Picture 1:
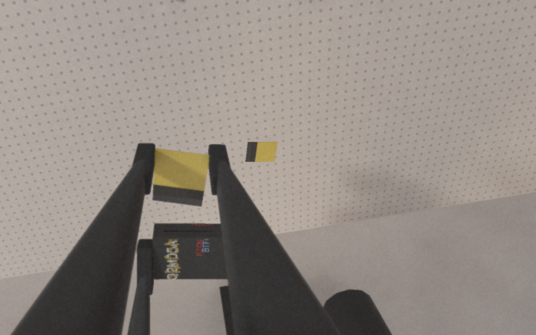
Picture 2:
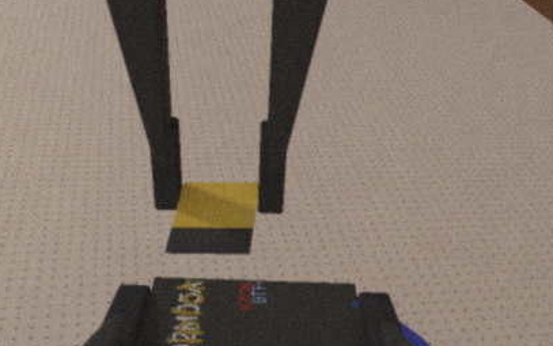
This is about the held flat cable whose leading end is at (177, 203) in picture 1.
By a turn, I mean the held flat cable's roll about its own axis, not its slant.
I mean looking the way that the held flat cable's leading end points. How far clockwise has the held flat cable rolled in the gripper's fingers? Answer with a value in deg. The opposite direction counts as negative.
6
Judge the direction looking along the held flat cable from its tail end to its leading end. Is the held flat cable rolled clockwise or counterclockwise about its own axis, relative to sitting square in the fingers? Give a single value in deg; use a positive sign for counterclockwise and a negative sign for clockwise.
-6
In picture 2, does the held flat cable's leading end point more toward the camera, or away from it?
Toward
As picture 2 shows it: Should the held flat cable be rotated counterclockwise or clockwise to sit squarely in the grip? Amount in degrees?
6° clockwise
